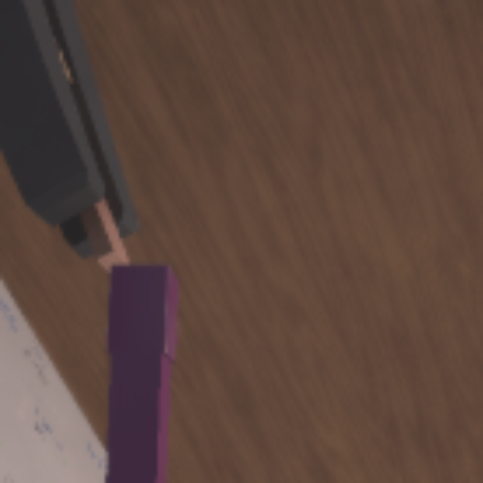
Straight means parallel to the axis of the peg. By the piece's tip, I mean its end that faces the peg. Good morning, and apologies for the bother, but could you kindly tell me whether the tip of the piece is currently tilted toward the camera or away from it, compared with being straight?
Toward
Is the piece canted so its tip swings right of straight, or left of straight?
Right
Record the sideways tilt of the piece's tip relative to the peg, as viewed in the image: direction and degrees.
Right, 23°
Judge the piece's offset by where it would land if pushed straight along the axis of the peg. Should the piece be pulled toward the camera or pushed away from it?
pushed
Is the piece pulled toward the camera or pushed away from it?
pulled
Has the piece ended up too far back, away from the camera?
No
